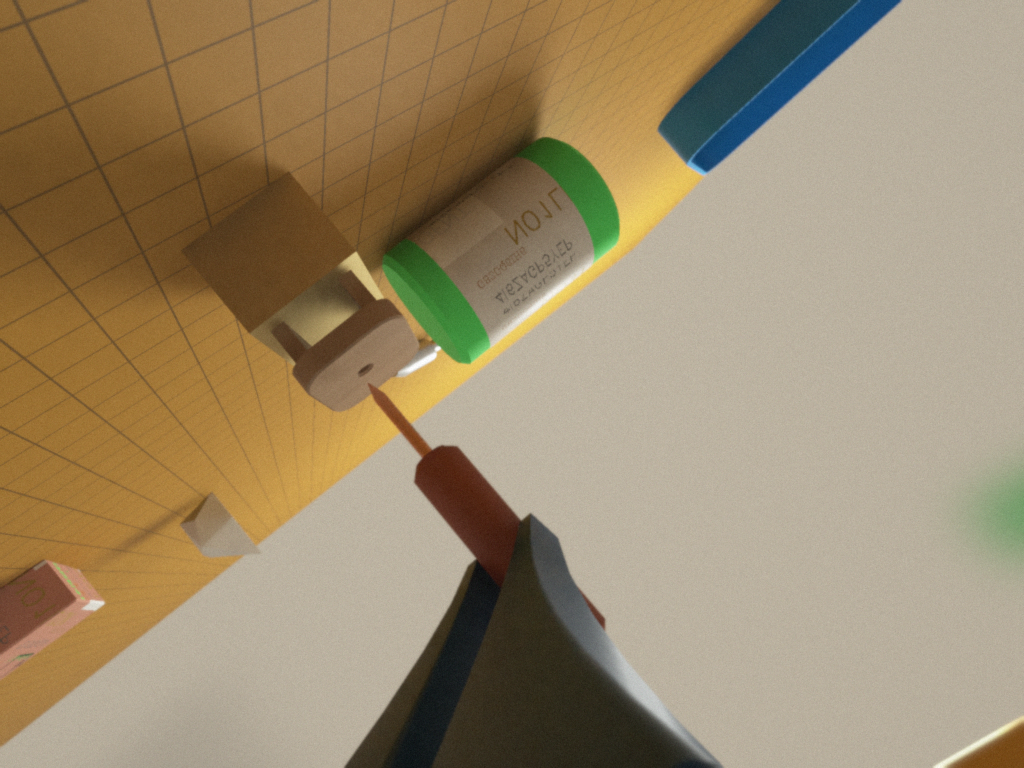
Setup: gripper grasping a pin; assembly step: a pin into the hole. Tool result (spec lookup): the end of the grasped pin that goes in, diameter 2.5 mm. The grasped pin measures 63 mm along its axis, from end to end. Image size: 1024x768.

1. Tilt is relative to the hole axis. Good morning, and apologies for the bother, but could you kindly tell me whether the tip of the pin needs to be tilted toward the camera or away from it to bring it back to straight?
Toward
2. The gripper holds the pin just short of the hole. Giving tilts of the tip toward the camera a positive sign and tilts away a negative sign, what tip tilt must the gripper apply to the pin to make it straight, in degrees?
+3°
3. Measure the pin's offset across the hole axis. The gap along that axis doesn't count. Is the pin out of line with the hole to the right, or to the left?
left
